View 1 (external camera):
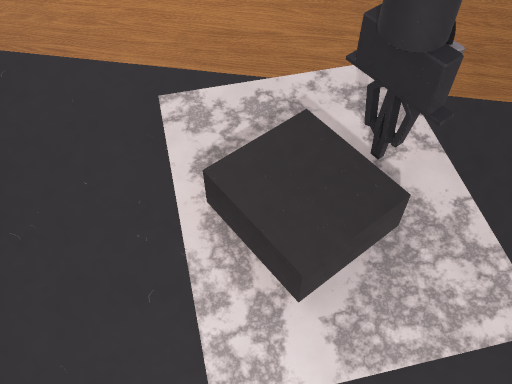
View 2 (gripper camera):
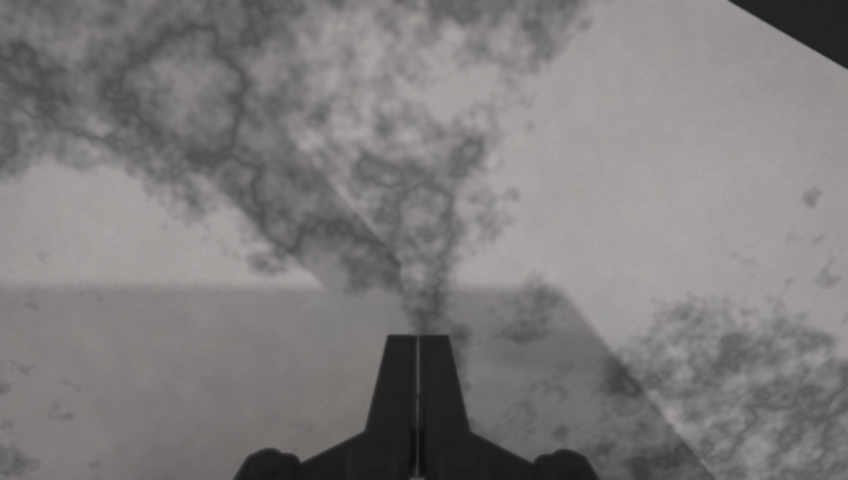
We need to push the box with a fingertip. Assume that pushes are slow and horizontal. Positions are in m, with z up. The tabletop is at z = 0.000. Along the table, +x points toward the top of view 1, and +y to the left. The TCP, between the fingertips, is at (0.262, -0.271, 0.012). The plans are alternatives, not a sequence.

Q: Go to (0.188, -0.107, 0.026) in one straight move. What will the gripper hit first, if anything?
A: The box

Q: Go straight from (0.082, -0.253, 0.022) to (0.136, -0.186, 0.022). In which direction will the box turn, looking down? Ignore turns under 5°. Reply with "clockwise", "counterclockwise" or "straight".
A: clockwise

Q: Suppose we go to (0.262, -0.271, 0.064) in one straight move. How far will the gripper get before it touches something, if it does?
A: All the way

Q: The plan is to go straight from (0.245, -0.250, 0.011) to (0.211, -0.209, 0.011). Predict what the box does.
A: It slides along with almost no turn.

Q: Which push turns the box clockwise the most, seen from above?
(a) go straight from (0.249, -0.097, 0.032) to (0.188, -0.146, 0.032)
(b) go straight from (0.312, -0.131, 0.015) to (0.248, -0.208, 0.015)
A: (b)

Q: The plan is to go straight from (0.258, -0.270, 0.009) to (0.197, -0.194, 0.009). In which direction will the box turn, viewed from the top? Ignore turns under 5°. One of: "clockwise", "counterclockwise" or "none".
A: none

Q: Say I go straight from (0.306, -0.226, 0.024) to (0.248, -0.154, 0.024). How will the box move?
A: It slides, and turns counterclockwise by about 20° (seen from above).

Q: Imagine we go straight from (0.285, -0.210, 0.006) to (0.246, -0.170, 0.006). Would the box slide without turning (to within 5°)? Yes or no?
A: No

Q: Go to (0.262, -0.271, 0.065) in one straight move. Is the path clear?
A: Yes

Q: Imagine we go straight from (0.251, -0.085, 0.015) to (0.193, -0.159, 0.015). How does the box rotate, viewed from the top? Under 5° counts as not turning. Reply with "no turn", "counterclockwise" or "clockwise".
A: no turn

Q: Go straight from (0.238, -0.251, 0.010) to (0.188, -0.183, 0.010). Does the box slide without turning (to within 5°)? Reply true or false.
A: true
